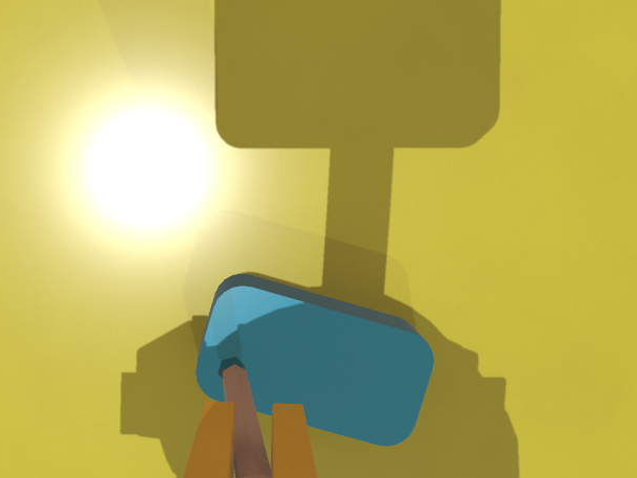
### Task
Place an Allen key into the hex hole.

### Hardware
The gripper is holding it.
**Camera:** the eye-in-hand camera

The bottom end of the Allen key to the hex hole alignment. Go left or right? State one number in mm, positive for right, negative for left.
-0.6

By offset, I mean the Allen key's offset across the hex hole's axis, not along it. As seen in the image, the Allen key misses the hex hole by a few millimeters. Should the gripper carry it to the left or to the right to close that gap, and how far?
To the left, 0.6 mm

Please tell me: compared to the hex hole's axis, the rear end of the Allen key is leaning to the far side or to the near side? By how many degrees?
near side, 1.2°

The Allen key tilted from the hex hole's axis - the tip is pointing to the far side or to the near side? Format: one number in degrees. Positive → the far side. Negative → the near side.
1.2

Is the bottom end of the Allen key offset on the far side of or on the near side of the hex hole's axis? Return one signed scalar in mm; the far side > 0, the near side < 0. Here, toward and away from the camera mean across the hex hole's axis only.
0.3

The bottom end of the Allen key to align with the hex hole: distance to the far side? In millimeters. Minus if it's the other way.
-0.3

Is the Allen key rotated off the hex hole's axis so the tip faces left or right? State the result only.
left

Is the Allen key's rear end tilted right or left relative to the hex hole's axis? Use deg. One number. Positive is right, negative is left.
2.9

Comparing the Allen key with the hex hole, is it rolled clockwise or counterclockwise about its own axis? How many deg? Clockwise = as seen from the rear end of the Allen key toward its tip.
counterclockwise, 15.3°

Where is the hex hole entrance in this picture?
(231, 370)

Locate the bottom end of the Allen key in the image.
(234, 376)

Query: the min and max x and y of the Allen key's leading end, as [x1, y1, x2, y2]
[224, 366, 244, 387]

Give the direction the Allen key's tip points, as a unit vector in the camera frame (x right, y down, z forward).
[-0.09, -0.05, 1.00]

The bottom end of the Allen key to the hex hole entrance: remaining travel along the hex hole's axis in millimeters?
4.4 mm

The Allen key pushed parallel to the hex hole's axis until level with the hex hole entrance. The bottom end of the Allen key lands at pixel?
(234, 371)

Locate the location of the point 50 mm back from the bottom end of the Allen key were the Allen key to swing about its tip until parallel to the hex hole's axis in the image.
(235, 459)
